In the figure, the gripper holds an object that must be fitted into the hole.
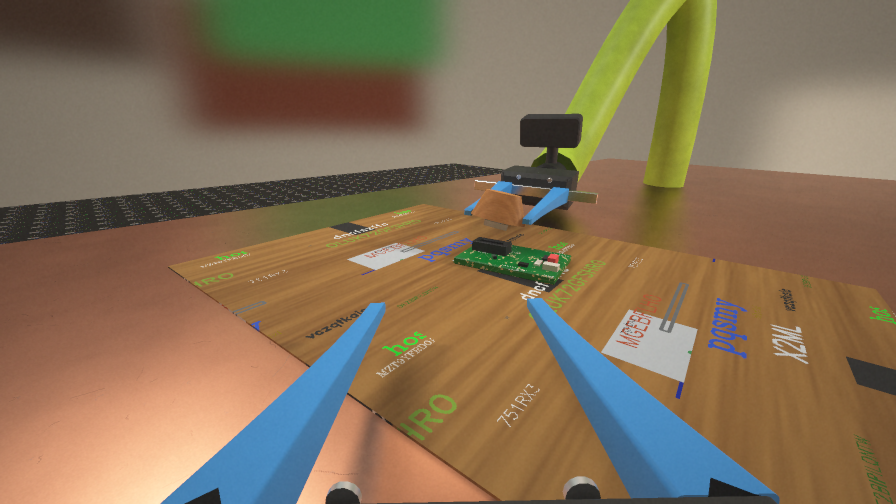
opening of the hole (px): (492, 241)
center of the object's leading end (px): (495, 227)
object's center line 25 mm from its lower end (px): (502, 198)
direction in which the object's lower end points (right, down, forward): [-0.19, 0.94, 0.27]
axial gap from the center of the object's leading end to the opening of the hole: 8.1 mm
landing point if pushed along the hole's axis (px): (495, 236)

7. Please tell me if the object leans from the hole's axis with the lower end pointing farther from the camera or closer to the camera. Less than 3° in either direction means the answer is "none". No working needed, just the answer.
closer

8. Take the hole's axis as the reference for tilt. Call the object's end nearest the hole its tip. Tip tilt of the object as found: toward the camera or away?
As found, the tip is tilted 5.3° toward the camera.

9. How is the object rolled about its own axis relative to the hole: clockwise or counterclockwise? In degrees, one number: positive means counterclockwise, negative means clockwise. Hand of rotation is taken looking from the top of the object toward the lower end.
7.0

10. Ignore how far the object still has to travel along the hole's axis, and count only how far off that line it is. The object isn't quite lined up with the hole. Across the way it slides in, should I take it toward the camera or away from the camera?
toward

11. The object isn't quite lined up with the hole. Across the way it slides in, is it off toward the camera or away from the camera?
away
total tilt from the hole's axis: 11.2°
